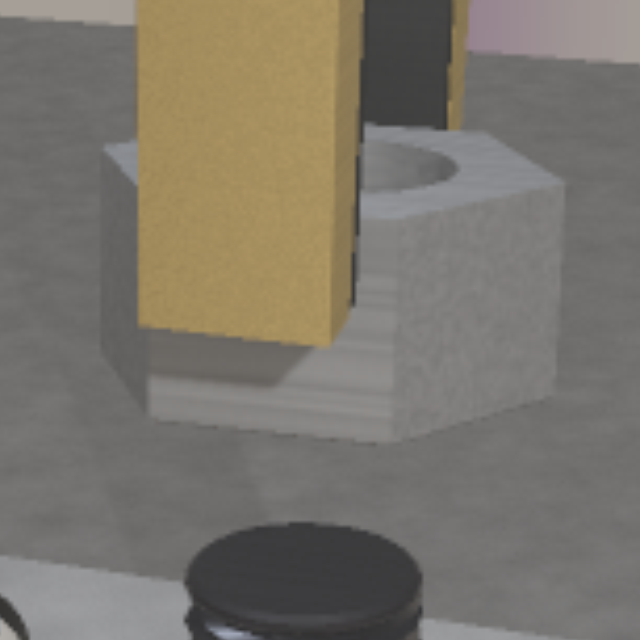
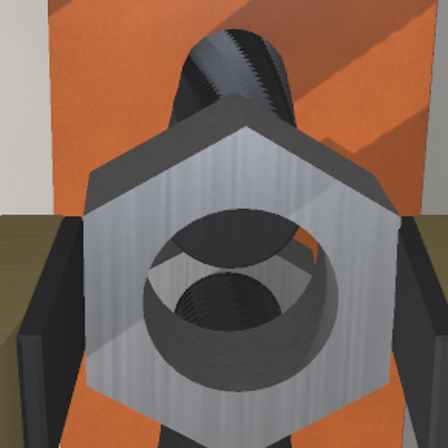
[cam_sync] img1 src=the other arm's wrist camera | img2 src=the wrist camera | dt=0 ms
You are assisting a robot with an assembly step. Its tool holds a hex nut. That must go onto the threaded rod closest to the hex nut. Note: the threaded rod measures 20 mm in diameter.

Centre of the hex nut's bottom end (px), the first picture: (321, 376)
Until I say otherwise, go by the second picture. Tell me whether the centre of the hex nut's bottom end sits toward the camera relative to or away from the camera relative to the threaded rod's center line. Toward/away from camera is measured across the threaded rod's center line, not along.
Away
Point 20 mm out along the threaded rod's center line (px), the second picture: (230, 248)
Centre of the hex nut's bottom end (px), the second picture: (230, 250)
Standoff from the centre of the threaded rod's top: 16.6 mm
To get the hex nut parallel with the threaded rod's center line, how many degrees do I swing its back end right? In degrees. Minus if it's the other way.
-4
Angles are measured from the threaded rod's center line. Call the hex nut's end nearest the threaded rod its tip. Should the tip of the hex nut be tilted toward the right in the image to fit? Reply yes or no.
yes
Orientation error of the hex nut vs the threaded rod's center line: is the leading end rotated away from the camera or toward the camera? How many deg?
0°
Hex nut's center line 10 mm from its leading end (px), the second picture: (236, 279)
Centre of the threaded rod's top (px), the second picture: (231, 198)
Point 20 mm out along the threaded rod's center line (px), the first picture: (305, 334)
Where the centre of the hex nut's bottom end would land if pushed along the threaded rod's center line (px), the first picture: (319, 569)
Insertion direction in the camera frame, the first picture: [0.01, 0.94, 0.35]
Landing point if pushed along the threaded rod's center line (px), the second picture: (231, 208)
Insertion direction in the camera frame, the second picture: [0.00, -0.36, 0.93]
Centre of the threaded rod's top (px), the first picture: (303, 567)
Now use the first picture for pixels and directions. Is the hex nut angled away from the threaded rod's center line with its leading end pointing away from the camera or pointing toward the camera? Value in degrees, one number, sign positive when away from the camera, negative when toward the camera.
-4
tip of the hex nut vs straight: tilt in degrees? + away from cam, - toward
-4°
